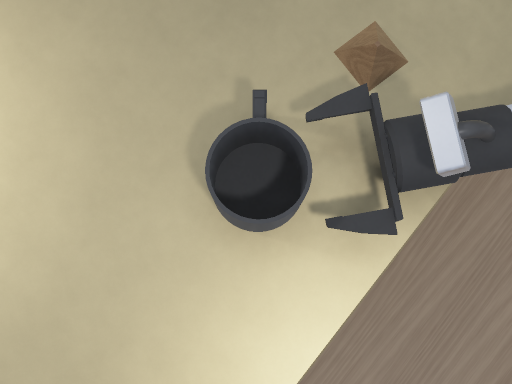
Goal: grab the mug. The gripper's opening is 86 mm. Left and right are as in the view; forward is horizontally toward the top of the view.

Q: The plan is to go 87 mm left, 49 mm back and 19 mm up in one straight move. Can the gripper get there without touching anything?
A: No.
